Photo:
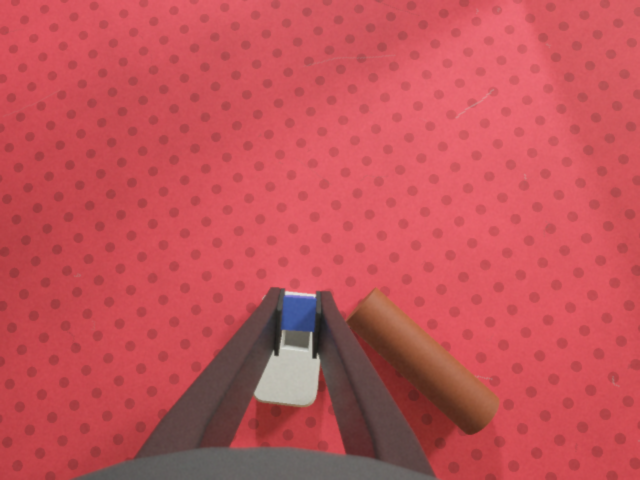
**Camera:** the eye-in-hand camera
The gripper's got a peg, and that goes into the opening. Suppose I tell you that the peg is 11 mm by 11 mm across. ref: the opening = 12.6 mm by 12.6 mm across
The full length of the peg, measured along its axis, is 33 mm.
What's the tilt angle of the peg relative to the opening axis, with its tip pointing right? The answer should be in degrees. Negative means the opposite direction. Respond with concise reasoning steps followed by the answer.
Tip at (299, 308)
30 mm back along its center line: (298, 313)
If it were straight, that would be at (291, 313)
The difference has a component of 7.3 px right
At about 2.91 px/mm, that's 7.3 / 2.91 = 2.5 mm
Its rear end leans asin(2.5 / 30) = 5° that way, so its tip points left
Final answer: -5
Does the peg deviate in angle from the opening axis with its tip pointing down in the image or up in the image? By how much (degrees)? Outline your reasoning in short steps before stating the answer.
Tip at (299, 308)
30 mm back along its center line: (298, 313)
If it were straight, that would be at (291, 313)
The difference has a component of 0.6 px down in the image
At about 2.95 px/mm, that's 0.6 / 2.95 = 0.2 mm
Its rear end leans asin(0.2 / 30) = 0° that way
Final answer: 0°
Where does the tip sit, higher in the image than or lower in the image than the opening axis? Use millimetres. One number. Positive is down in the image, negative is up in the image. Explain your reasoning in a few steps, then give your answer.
Tip at (299, 308), opening at (296, 335)
Gap along the axis ≈ 23.0 mm
Pushed straight in, it lands at (303, 306)
Its miss has a component of 29.4 px up in the image
Scale that way ≈ 2.19 px/mm
Offset = 29.4 / 2.19 = 13.4 mm
Final answer: -13.4
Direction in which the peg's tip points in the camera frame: [-0.04, 0.10, 0.99]
